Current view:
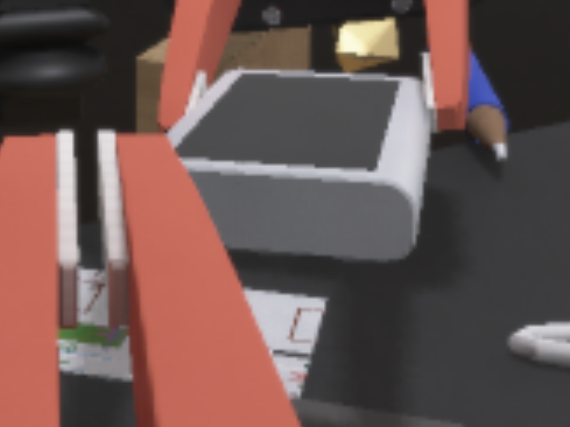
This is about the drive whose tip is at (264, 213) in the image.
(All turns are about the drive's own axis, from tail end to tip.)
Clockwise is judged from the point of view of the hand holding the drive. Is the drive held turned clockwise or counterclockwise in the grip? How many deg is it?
counterclockwise, 7.3 deg
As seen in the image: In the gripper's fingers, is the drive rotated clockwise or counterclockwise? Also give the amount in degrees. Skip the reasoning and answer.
clockwise, 7.3 deg
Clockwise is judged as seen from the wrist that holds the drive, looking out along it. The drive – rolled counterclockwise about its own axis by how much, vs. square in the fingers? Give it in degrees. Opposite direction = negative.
+7.3
